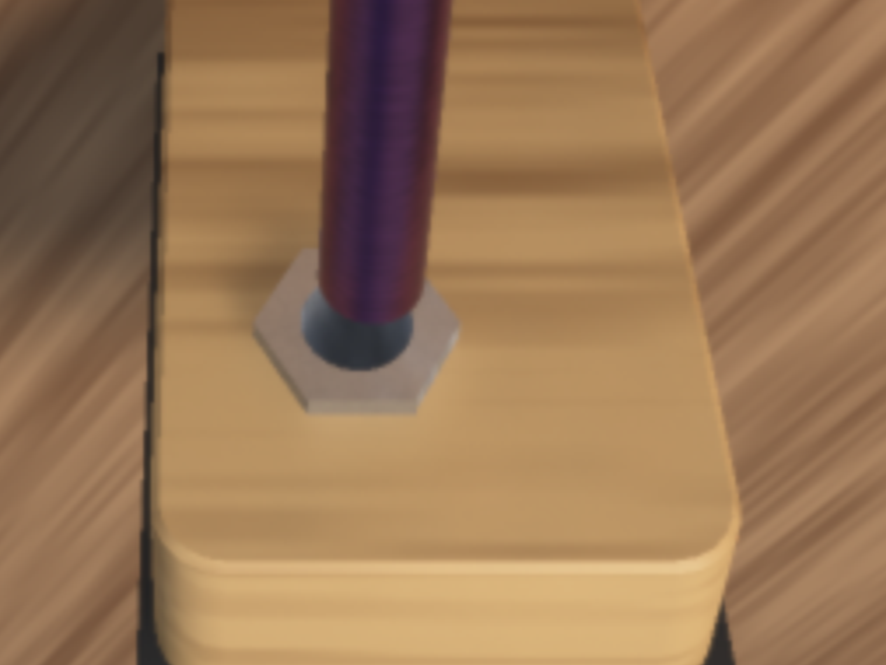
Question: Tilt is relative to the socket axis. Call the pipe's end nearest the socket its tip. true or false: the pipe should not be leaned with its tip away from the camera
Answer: true

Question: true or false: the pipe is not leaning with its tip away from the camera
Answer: false

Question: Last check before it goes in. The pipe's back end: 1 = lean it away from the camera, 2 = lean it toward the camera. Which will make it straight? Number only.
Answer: 1

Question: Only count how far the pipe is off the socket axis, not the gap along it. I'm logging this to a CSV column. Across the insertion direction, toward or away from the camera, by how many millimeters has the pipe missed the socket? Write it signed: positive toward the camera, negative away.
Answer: 11.3

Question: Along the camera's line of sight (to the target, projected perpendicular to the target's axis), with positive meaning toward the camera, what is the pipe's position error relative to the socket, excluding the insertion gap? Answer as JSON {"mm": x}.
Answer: {"mm": 11.3}

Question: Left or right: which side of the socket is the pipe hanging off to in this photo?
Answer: right
